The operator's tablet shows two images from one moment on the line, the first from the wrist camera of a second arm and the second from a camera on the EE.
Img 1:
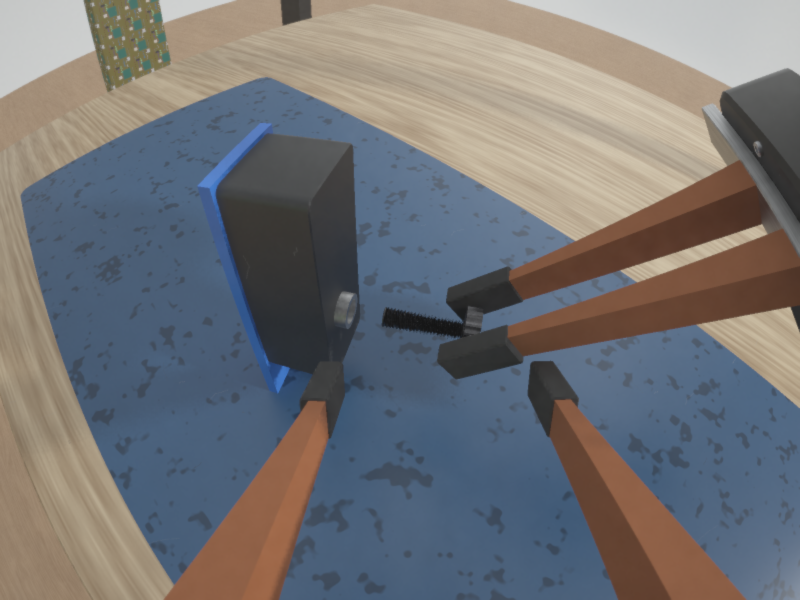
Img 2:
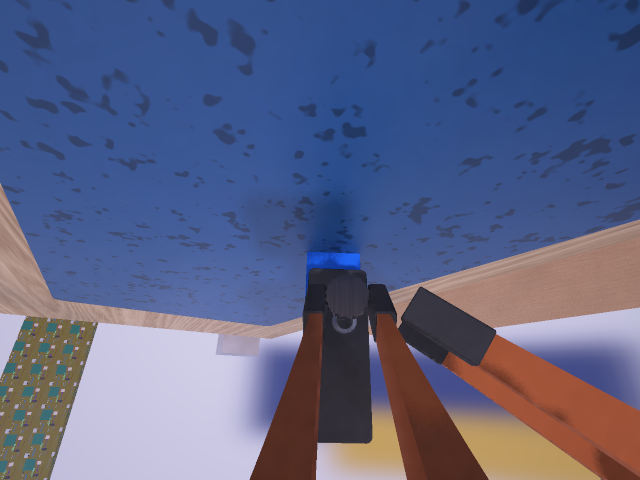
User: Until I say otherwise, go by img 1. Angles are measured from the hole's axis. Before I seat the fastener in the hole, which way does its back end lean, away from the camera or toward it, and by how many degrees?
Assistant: Away from the camera, by 2 degrees.

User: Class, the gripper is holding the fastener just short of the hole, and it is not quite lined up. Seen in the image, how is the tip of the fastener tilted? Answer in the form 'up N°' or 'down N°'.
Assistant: down 3°

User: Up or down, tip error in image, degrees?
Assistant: Down 3°

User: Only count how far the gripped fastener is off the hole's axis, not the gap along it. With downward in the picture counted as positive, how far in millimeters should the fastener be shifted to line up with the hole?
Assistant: +0.8 mm

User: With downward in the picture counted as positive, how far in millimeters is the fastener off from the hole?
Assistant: -0.8 mm

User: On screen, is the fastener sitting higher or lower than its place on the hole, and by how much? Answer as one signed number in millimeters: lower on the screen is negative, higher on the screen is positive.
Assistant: +0.8 mm

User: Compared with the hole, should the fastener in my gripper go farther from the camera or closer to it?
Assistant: It should go closer to the camera.

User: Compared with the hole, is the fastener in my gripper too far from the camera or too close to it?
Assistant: It's too far from the camera.

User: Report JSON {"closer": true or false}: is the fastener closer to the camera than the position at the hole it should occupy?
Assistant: {"closer": false}
